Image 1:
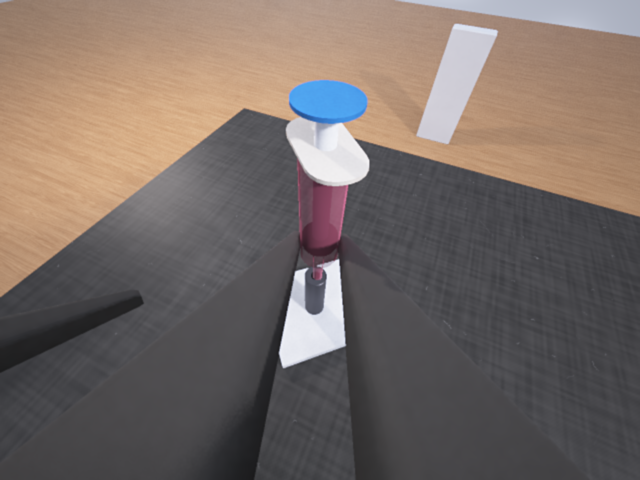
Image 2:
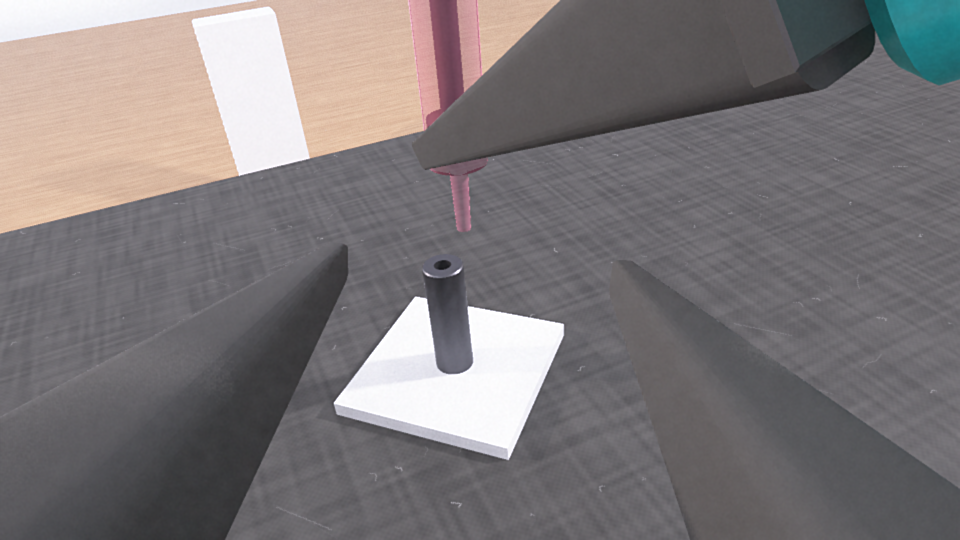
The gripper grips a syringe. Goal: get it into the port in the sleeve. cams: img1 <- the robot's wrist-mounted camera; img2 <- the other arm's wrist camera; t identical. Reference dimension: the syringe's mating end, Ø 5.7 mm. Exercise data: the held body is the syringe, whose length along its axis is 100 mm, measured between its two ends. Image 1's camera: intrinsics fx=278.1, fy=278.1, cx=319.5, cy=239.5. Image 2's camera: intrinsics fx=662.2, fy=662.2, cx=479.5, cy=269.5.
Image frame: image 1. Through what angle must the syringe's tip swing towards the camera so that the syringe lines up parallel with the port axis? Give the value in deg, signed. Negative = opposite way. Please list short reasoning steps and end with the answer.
Tip at [317, 276]
50 mm back along its center line: [321, 217]
If it were straight, that would be at [320, 216]
The difference has a component of 0.8 px closer to the camera
At about 1.73 px/mm, that's 0.8 / 1.73 = 0.5 mm
Its upper end leans asin(0.5 / 50) = 1° that way, so its tip points farther from the camera
=> +1
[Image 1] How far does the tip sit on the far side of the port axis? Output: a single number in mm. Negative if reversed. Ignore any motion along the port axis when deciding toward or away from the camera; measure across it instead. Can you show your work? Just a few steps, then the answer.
Image 1: tip at [317, 276], port at [315, 275]
Image 2: tip at [463, 228], port at [442, 264]
Let g be the gap along the axis, d the offset away from image 1's camera, and s the offset to the right in image 1
s ≈ 1.1 mm
In image 1 it looks -0.6 mm out along the axis: 0.51 g + 0.86 d - 0.01 s = -0.6
In image 2 it looks 11.1 mm out along the axis: 0.84 g + 0.42 d + 0.35 s = 11.1
Solving: g = 18.6 mm, d = -11.7 mm
=> -11.7
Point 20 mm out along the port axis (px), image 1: [316, 258]
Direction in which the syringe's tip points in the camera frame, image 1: [-0.04, 0.61, 0.79]
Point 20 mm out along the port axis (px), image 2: [436, 216]
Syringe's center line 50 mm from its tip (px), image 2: [450, 78]
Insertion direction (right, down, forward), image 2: [0.07, 0.82, 0.56]
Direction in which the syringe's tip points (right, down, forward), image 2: [0.07, 0.82, 0.56]
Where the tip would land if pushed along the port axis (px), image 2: [468, 275]
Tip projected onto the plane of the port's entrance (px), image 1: [316, 292]
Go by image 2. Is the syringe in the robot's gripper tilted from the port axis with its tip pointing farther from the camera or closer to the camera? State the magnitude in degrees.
0°
